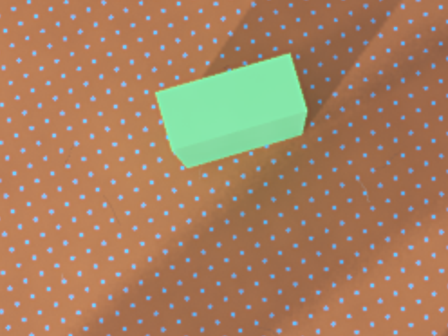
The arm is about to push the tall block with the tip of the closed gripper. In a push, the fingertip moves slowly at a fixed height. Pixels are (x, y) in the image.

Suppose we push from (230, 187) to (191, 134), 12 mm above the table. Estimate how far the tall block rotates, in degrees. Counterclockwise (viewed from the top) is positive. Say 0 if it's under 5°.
-38
